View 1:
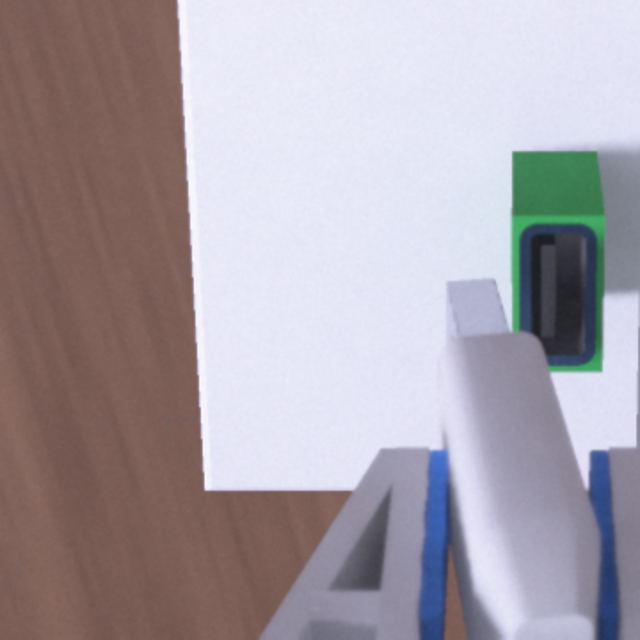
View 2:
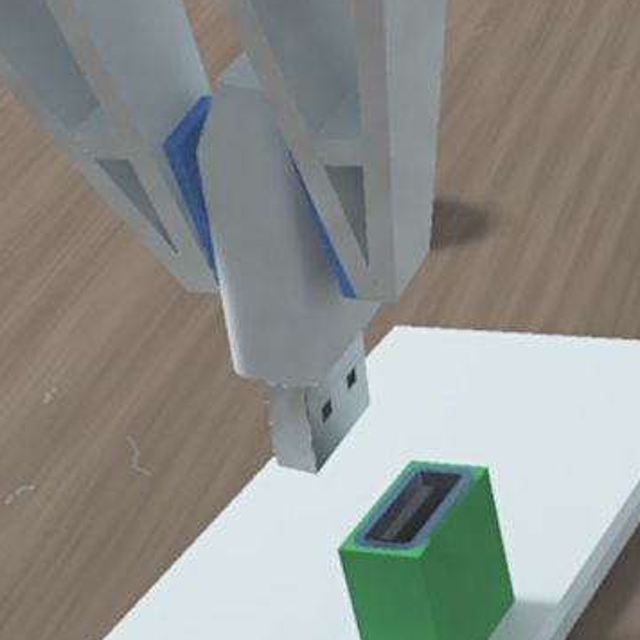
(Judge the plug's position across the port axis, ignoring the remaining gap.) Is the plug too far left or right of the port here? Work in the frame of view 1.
left
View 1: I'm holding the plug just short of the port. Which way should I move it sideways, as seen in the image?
Right.
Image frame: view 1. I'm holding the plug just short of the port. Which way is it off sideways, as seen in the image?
Left.
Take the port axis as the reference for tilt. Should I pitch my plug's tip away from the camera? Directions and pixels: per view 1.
Yes.
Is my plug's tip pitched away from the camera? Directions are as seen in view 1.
No.
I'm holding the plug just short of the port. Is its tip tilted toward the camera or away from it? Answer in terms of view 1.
Toward the camera.
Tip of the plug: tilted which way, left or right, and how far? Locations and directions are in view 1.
9° to the left
